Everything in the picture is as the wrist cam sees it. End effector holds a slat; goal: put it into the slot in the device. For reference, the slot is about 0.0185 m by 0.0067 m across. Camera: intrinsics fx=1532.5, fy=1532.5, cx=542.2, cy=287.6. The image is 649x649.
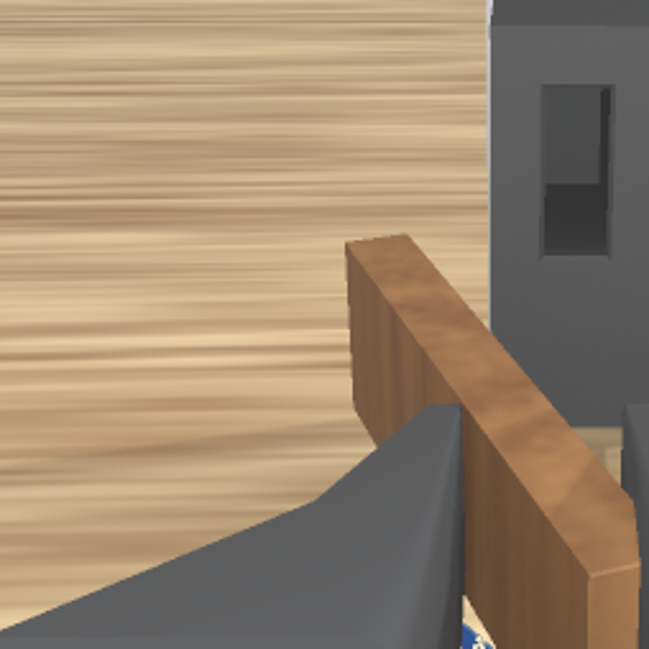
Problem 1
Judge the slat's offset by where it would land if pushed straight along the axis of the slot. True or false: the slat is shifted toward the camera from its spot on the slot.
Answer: False
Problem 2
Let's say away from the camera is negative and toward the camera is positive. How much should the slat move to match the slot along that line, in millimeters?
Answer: +12.9 mm
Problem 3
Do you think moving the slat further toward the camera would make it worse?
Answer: No
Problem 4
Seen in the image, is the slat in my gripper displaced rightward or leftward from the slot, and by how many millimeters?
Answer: Leftward, 18.5 mm
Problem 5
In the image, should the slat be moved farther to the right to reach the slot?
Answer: Yes
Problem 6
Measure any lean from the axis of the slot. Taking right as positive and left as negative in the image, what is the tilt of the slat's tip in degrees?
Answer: -22°
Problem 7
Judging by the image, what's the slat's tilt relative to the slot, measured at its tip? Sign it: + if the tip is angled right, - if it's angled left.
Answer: -22°
